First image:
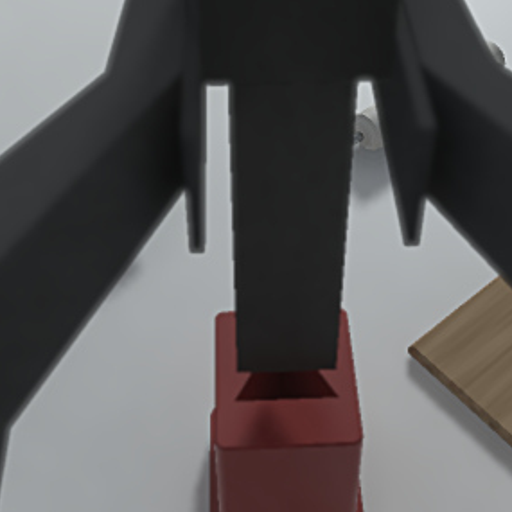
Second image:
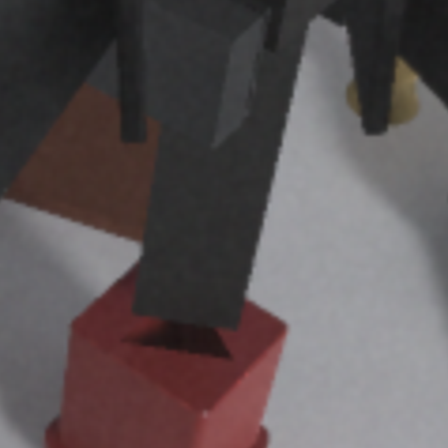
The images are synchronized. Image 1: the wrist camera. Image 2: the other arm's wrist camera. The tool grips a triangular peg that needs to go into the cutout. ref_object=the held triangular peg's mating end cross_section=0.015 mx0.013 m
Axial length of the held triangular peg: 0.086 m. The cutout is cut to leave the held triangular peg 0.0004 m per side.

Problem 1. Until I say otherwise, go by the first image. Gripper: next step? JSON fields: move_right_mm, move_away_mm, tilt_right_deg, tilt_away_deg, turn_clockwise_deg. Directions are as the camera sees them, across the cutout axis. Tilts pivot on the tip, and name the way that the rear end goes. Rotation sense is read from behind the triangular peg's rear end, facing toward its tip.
{"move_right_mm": 0.0, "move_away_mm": -0.3, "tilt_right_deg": 0, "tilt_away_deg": 0, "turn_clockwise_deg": 0}
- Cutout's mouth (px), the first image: [284, 372]
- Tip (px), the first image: [285, 346]
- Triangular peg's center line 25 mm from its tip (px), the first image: [287, 236]
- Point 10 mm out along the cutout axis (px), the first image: [285, 333]
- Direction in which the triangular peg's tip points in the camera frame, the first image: [0.00, 0.80, 0.60]
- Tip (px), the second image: [187, 299]
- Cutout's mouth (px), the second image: [180, 325]
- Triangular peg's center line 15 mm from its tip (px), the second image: [201, 231]
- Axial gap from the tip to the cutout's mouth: 6.4 mm
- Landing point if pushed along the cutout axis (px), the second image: [182, 326]
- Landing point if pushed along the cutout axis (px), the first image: [284, 371]
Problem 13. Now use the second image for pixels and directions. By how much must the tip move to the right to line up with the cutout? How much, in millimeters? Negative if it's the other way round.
-0.2
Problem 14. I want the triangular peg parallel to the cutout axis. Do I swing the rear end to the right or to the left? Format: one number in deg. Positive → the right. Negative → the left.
0
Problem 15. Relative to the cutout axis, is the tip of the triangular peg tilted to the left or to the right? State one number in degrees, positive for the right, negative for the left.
0
